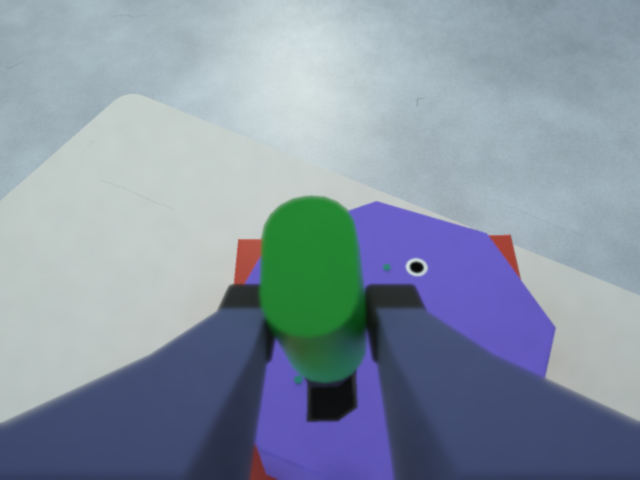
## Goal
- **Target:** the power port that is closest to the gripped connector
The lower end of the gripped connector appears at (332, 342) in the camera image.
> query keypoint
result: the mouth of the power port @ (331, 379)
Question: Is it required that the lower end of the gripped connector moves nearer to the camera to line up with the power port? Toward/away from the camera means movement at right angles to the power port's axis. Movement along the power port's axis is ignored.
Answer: no
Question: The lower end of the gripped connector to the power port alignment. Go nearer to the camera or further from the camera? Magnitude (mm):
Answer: 0.8 mm further
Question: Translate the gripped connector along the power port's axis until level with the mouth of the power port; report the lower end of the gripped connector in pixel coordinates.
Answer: (333, 382)
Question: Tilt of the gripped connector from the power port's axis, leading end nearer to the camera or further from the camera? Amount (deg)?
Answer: 11.0° further
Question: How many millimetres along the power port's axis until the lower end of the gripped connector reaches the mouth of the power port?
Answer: 20.3 mm
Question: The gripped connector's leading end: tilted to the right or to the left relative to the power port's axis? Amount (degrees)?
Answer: 4.4° right
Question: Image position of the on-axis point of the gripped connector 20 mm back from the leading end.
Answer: (323, 311)
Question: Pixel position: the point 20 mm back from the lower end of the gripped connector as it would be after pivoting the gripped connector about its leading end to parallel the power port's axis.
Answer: (331, 292)
